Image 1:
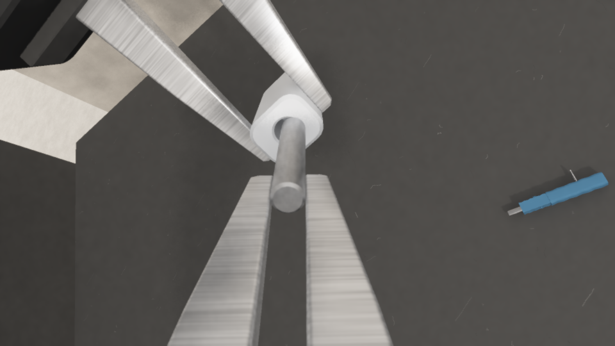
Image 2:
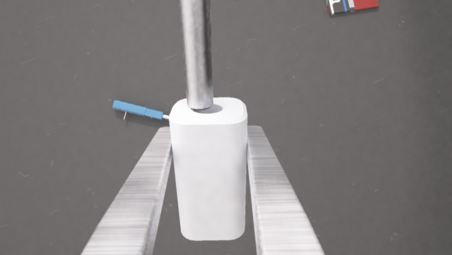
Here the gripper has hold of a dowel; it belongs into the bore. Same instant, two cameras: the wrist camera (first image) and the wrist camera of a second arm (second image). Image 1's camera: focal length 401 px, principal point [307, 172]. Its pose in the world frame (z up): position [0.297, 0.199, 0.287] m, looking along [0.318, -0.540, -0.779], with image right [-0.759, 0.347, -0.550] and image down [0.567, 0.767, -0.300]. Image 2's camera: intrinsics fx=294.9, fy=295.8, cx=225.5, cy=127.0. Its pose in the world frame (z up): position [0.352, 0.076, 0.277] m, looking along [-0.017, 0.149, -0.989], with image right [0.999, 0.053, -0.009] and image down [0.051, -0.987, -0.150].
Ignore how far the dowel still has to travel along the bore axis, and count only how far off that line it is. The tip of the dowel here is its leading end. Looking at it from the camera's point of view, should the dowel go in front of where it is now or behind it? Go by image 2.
front

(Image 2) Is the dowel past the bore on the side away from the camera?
Yes

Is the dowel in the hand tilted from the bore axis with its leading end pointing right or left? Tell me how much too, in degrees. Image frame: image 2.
0 degrees

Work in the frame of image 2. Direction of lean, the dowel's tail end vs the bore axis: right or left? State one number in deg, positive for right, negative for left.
0
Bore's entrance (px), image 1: [287, 131]
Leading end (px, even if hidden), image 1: [293, 128]
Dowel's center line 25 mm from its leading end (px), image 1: [291, 152]
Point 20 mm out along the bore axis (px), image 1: [285, 150]
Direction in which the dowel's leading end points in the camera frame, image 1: [0.00, -0.43, 0.90]
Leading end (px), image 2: [200, 105]
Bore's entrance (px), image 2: [207, 106]
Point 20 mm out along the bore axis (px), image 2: [205, 50]
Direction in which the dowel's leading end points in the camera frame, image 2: [0.01, 0.90, 0.45]
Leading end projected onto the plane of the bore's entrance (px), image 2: [200, 106]
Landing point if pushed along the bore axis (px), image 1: [293, 128]
